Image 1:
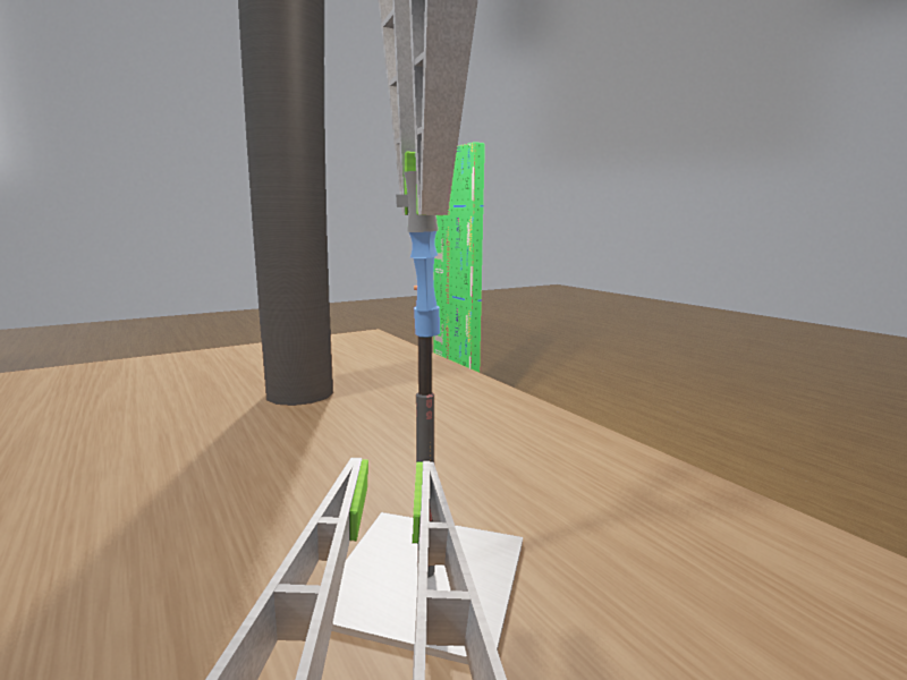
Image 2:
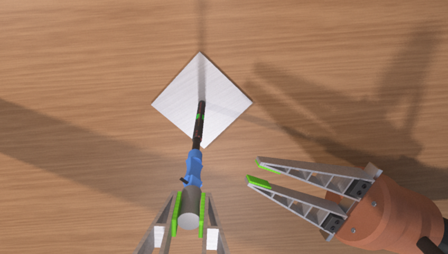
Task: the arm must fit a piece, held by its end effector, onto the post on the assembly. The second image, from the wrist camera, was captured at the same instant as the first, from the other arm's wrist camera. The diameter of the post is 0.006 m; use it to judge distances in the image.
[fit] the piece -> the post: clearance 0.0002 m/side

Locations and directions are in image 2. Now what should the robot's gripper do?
Tilt the piece's rear end 3 deg nearer to the camera, pivoting on its leading end. Shift the piece 1 mm further from the camera. Then push it straight on.
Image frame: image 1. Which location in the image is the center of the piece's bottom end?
(427, 333)
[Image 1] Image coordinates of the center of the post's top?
(424, 335)
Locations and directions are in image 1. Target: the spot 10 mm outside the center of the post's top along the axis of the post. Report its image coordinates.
(424, 311)
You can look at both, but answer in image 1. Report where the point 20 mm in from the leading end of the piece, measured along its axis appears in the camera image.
(425, 285)
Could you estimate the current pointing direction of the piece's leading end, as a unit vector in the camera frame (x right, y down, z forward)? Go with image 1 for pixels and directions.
[0.03, 0.96, 0.28]
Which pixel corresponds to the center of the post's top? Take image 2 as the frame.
(194, 155)
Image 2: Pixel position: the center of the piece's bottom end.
(195, 154)
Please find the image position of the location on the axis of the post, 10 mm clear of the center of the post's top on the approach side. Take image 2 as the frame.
(193, 162)
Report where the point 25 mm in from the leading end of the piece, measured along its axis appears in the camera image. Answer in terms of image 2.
(193, 176)
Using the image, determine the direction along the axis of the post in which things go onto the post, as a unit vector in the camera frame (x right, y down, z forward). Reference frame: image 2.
[-0.03, -0.41, 0.91]
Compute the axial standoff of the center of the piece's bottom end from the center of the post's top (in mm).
1
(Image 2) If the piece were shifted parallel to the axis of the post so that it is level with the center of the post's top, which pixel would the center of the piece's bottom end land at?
(195, 154)
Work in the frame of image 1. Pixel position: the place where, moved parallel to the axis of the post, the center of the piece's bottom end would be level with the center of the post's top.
(427, 335)
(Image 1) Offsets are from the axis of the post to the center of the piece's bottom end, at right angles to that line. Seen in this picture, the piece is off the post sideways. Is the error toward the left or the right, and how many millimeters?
Toward the right, 1 mm
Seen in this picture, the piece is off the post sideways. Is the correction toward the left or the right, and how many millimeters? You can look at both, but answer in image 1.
Toward the left, 1 mm
